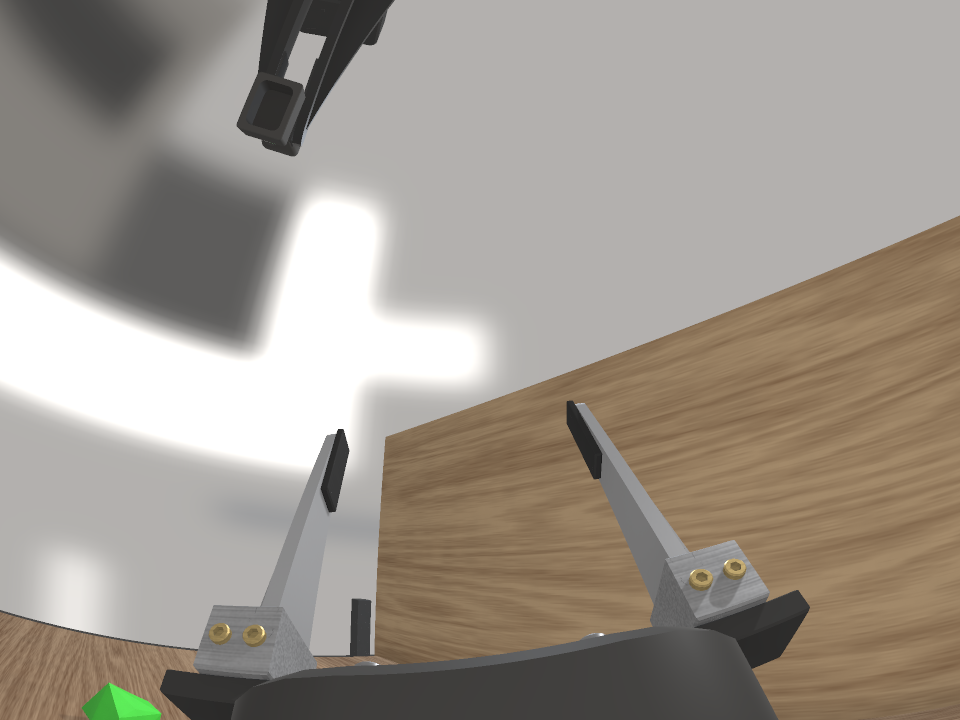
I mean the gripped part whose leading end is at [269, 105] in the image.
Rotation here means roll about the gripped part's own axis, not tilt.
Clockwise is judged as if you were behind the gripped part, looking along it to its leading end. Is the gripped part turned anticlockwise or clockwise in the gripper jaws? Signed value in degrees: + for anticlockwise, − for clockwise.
4.9
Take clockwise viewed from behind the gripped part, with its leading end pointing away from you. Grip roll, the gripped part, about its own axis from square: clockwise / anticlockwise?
Anticlockwise
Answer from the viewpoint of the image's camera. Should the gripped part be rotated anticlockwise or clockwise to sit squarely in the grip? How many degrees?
Anticlockwise, 4.9°
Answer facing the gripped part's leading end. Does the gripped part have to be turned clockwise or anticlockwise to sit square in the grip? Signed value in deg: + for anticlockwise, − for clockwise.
4.9
